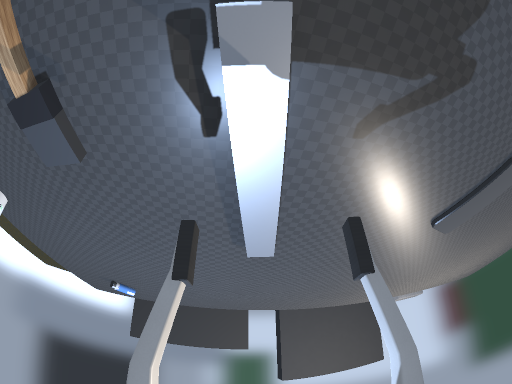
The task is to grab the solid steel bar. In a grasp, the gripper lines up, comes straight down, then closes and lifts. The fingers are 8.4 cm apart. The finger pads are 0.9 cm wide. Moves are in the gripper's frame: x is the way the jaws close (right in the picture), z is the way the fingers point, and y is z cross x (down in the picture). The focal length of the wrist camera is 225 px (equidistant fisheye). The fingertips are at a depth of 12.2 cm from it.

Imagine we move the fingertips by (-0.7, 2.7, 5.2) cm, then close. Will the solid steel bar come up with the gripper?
Yes

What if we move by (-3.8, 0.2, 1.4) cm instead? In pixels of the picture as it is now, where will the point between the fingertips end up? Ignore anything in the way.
(208, 206)

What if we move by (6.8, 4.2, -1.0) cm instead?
(360, 261)

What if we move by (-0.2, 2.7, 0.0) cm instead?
(266, 245)

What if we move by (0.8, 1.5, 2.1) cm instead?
(282, 208)
